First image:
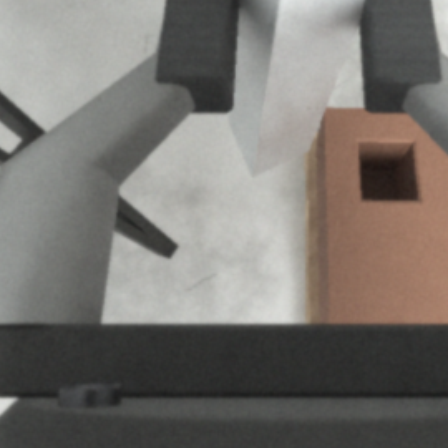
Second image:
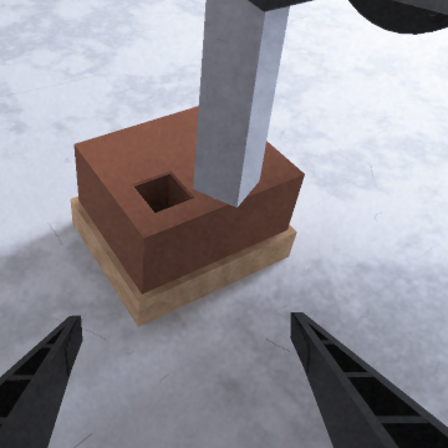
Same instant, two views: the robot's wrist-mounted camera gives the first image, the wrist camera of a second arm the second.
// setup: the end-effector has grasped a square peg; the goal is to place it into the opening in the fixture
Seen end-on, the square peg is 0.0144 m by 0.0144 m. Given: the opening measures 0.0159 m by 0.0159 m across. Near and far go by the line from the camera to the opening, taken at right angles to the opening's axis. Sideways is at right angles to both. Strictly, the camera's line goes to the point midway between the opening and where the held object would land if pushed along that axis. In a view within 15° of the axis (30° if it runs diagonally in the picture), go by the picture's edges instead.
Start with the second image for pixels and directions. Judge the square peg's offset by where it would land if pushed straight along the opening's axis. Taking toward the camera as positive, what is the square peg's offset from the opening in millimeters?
26.8 mm

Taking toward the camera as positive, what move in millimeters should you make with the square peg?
-26.8 mm

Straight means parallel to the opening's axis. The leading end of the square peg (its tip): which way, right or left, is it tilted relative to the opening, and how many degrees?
Right, 2.3°

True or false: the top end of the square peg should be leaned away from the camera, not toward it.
False

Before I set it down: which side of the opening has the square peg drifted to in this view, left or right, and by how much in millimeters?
Right, 20.6 millimeters

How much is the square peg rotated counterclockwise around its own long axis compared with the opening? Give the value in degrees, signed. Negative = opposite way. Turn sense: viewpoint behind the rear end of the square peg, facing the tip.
26.1

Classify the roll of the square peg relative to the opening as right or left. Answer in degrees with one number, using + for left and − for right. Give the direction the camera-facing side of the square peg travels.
-26.1
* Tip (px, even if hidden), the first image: (267,136)
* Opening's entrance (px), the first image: (388,170)
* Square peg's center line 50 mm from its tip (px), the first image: (286,43)
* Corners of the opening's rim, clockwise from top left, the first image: (358,141), (413,142), (419,200), (361,199)
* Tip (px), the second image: (226,186)
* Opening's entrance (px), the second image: (162,191)
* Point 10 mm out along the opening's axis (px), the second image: (164,170)
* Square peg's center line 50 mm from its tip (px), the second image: (246,21)
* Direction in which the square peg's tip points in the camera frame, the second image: [0.00, 0.74, 0.68]
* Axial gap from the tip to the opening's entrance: 29.5 mm
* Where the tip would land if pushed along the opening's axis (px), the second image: (214,251)
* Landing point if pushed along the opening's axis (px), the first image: (266,169)

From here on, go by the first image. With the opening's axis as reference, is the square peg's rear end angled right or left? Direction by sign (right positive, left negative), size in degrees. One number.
2.6

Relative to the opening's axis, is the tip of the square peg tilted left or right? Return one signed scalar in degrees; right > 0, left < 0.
-2.6
